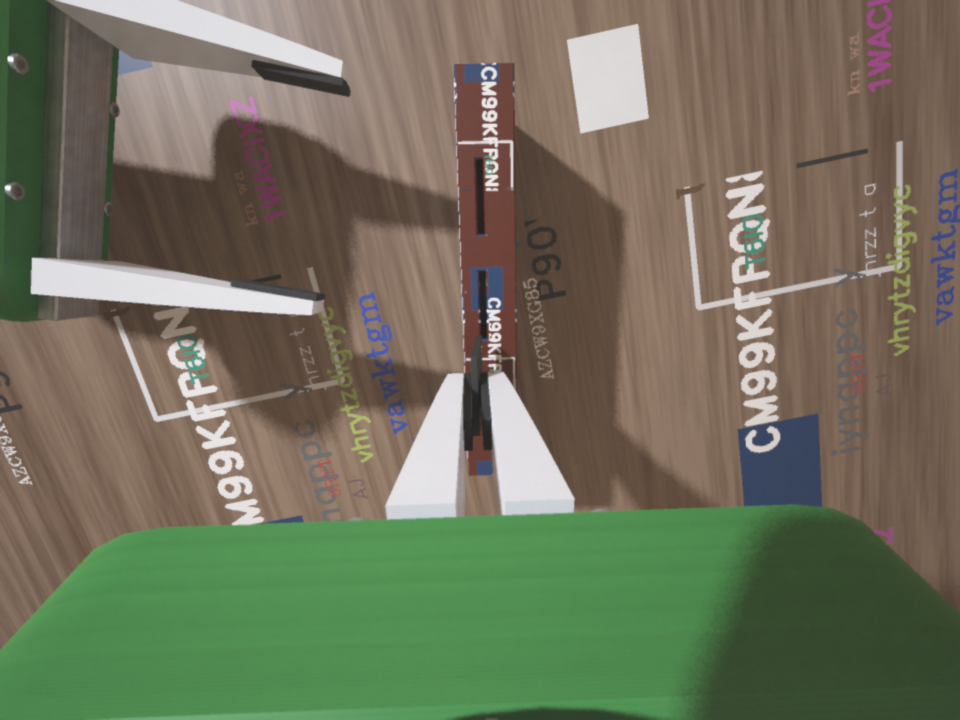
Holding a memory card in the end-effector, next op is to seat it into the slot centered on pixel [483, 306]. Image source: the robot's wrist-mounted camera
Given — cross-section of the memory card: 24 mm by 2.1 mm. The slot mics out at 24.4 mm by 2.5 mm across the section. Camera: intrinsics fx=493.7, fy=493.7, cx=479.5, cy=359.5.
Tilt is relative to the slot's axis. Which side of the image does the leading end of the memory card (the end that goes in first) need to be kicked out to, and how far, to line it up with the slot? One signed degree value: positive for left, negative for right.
3°
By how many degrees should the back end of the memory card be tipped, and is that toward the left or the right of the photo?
3°, toward the right.
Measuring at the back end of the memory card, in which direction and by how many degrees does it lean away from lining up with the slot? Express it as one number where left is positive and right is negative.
+3°
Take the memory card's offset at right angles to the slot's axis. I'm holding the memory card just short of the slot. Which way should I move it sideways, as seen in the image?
Right.
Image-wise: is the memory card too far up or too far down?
Too far down
